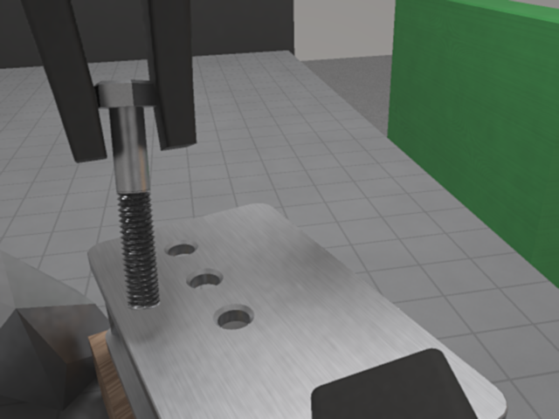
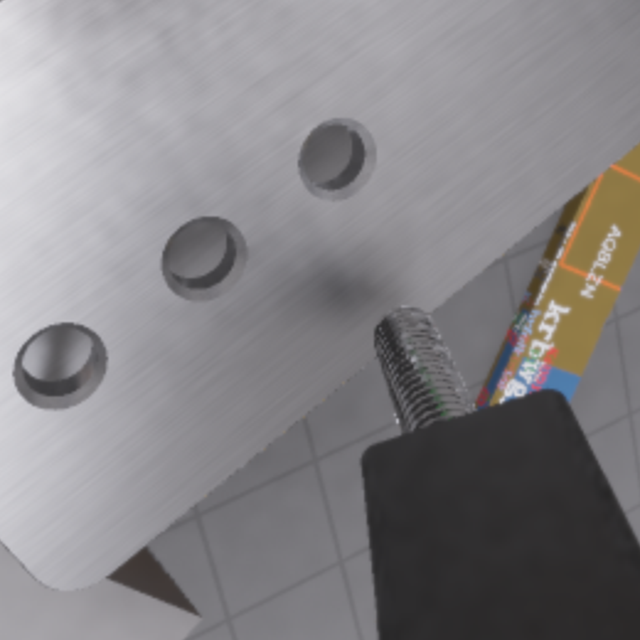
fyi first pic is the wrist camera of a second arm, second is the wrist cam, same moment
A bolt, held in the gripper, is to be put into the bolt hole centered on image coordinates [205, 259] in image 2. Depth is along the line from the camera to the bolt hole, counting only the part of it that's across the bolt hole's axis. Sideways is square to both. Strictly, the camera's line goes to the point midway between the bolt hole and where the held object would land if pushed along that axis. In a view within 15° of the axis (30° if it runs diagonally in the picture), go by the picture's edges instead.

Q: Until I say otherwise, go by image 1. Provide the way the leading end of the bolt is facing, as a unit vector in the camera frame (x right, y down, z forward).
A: [0.05, 0.99, 0.15]
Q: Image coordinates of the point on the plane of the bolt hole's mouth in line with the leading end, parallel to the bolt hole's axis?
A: (147,329)
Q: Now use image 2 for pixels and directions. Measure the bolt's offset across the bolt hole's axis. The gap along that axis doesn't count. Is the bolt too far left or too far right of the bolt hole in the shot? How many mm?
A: Right, 13.4 mm
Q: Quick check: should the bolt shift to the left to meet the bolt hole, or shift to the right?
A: It should shift to the left.
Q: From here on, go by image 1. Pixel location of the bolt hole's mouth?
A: (204,278)
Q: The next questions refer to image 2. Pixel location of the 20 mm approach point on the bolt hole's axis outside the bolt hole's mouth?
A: (248,315)
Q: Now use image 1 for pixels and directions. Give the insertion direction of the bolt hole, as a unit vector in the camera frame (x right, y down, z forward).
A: [0.03, 0.90, 0.44]
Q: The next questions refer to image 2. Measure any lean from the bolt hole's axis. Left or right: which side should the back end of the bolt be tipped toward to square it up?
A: Right
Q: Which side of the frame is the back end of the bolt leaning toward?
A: Left
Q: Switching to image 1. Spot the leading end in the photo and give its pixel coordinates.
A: (143,305)
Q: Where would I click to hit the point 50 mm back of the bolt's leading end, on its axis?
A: (128,136)
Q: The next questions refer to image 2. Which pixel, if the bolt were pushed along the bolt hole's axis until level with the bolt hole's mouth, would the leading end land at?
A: (376,310)
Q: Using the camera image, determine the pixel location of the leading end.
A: (404,335)
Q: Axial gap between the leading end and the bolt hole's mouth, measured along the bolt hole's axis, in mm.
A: 9.3 mm
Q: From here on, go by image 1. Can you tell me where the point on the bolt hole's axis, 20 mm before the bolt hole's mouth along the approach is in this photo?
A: (199,228)
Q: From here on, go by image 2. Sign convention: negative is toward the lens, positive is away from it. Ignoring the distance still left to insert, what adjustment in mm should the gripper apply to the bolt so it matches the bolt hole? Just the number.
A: -27.9
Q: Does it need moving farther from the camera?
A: No.
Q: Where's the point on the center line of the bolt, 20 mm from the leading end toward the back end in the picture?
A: (435,413)
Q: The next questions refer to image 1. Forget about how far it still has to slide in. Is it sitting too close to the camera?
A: Yes
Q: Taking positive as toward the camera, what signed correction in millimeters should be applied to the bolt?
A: -23.4 mm
